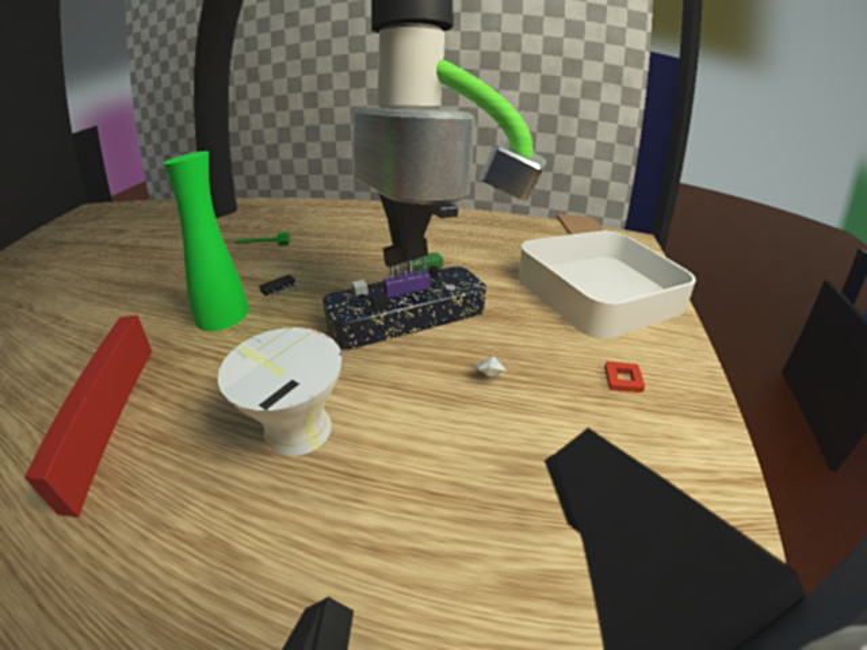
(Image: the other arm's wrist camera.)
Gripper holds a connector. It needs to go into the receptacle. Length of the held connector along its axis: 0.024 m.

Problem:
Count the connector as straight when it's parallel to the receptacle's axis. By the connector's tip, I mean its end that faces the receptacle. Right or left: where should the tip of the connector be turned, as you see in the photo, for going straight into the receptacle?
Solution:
left

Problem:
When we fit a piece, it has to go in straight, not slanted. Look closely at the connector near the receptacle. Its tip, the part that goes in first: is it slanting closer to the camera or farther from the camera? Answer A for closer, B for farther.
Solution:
B

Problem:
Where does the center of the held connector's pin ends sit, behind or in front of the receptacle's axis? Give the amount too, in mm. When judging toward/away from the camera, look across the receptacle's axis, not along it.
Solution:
0 mm

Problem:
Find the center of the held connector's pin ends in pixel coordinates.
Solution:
(408, 272)

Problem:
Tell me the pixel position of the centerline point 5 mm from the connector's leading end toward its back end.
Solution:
(407, 266)

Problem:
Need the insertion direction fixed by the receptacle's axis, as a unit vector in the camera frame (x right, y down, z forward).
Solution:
[-0.01, 0.83, 0.56]

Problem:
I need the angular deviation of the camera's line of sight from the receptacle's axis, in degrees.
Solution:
62.7°

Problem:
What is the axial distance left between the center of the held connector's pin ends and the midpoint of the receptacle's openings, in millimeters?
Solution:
3 mm

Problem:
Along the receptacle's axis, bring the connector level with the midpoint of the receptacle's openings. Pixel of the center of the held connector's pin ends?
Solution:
(408, 276)

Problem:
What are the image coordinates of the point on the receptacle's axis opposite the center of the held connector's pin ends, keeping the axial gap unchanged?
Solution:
(406, 272)
